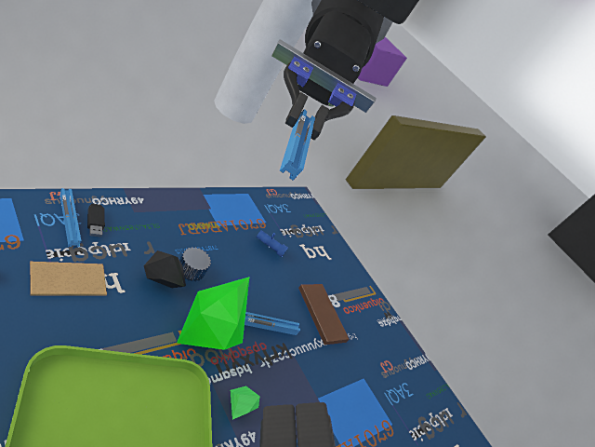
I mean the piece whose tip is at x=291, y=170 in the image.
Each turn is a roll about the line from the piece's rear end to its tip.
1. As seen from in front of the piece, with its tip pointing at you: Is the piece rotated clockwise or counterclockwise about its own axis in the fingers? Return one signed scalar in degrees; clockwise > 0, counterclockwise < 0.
9.6
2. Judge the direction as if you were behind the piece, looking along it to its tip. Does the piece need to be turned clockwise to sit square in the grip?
Yes
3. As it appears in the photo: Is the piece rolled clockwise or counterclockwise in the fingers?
Clockwise
